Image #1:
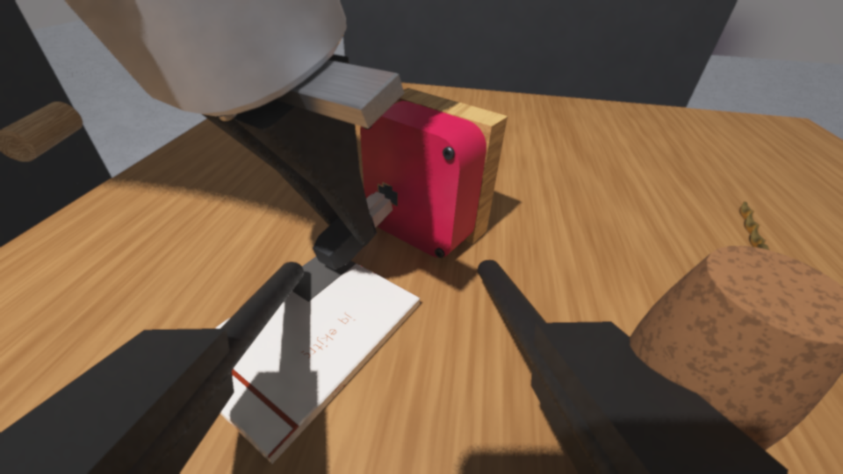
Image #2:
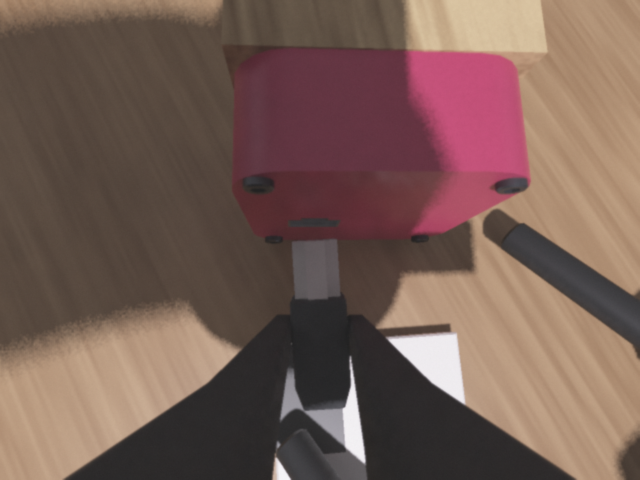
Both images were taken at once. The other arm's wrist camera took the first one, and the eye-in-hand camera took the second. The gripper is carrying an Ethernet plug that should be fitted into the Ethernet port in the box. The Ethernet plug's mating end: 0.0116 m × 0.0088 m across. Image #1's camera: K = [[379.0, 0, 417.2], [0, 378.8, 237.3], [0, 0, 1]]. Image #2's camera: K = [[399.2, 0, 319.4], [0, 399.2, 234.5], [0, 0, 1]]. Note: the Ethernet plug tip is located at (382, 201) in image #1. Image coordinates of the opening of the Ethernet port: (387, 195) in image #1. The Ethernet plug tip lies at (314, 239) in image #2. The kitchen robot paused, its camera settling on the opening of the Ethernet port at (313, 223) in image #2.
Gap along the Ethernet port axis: 4.0 mm
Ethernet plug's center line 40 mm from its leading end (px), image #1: (328, 254)
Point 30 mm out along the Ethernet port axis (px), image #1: (344, 222)

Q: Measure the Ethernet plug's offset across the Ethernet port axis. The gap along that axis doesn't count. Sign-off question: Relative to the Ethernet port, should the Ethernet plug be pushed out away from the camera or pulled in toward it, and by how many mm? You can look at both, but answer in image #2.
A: In toward the camera, 1.7 mm

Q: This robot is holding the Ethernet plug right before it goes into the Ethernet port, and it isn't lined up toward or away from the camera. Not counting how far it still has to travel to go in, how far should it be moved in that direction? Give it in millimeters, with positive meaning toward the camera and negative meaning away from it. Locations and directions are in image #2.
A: +1.7 mm

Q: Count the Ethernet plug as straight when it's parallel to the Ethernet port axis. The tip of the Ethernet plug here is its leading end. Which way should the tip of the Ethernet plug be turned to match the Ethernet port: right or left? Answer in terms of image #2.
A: Right

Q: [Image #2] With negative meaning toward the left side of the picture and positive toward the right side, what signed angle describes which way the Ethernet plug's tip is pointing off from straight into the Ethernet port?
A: -3°
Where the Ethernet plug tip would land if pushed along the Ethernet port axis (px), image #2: (314, 225)
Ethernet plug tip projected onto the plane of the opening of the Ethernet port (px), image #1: (388, 197)

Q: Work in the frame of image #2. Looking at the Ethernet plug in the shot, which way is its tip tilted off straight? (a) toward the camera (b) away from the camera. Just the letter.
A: a
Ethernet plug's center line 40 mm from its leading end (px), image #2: (323, 390)
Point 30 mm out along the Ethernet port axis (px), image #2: (315, 341)

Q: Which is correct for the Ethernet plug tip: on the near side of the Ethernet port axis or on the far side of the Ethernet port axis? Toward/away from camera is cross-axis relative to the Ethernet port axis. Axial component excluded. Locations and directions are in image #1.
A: Far side

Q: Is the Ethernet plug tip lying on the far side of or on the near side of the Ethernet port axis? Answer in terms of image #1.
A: Far side

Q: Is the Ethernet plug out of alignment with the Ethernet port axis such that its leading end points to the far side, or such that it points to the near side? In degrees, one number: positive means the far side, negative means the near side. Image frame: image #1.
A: -5

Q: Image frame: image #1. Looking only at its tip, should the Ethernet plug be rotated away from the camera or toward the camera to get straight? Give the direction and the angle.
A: Away from the camera, 5°
